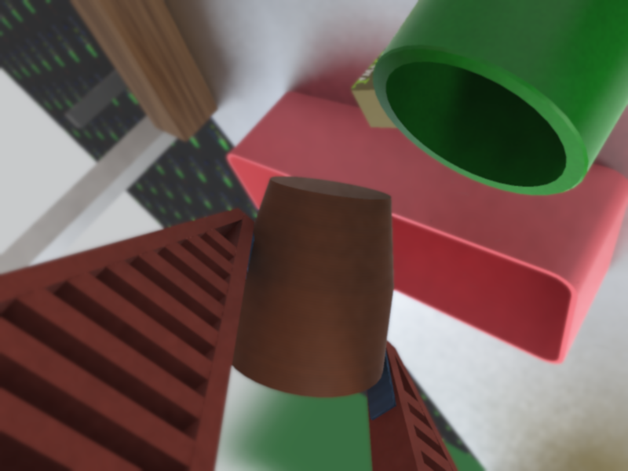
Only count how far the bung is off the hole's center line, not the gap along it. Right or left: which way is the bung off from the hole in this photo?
It's off to the left.

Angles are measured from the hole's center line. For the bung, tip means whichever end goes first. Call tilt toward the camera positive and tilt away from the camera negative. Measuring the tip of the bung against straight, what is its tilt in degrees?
+22°

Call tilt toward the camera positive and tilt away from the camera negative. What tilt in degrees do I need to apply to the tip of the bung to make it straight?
-22°

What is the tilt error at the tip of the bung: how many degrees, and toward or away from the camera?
22° toward the camera

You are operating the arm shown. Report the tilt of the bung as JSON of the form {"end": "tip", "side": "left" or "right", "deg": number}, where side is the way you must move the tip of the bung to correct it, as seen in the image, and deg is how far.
{"end": "tip", "side": "right", "deg": 23}

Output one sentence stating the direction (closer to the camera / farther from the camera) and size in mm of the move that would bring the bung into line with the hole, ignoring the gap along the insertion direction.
Move it 17.0 mm closer to the camera.

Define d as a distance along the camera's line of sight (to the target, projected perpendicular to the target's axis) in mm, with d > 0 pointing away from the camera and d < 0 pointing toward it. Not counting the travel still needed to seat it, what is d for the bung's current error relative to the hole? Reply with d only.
17.0

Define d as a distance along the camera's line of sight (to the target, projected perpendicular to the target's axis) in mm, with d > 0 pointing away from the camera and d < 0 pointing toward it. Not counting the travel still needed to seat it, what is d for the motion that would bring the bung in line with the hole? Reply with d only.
-17.0
